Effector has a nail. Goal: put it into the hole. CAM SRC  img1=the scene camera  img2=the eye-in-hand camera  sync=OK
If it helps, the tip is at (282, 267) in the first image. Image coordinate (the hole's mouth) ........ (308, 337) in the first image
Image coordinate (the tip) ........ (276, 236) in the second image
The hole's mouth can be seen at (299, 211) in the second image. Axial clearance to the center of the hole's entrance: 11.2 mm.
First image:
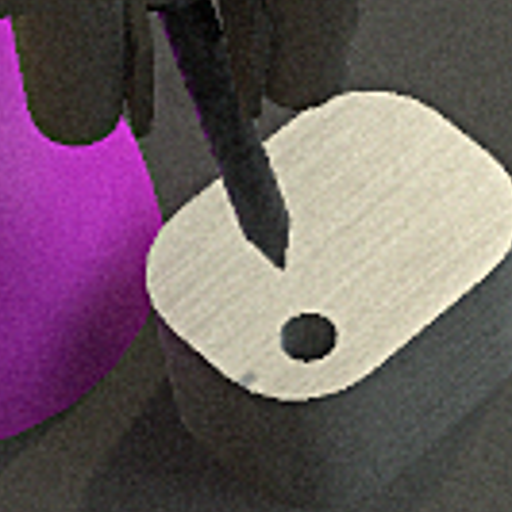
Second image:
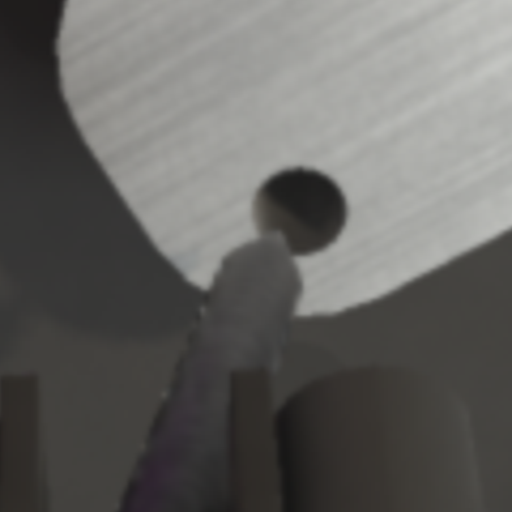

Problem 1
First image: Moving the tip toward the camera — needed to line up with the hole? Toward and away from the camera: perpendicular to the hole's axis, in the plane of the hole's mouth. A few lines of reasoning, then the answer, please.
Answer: The first image: tip at (282, 267), hole at (308, 337)
The second image: tip at (276, 236), hole at (299, 211)
Let g be the gap along the axis, d the offset away from the first image's camera, and s the offset to the right in the first image
s ≈ -1.7 mm
In the first image it looks 8.6 mm out along the axis: 0.55 g + 0.84 d = 8.6
In the second image it looks 1.7 mm out along the axis: 0.4 g - 0.92 d + 0.05 s = 1.7
Solving: g = 11.2 mm, d = 2.9 mm
So: yes

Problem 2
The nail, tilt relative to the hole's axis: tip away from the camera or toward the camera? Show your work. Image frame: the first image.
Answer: Tip at (282, 267)
30 mm back along its center line: (222, 109)
If it were straight, that would be at (255, 111)
The difference has a component of 8.5 px away from the camera
At about 7.34 px/mm, that's 8.5 / 7.34 = 1.2 mm
Its back end leans asin(1.2 / 30) = 2° that way, so its tip points toward the camera
So: toward
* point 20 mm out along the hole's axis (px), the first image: (293, 242)
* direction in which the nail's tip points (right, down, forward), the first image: [0.18, 0.48, 0.86]
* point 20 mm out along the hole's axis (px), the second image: (296, 331)
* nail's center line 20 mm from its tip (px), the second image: (233, 352)
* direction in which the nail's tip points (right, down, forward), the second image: [0.22, -0.43, 0.87]
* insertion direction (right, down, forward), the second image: [0.11, -0.48, 0.87]
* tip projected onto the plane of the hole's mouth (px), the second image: (279, 173)
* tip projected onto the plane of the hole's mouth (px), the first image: (291, 319)

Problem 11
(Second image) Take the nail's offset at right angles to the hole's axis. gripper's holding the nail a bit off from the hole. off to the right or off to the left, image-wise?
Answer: to the left

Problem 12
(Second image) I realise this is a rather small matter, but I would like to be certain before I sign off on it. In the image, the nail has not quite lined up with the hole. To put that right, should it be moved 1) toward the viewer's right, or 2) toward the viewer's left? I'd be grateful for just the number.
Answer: 1
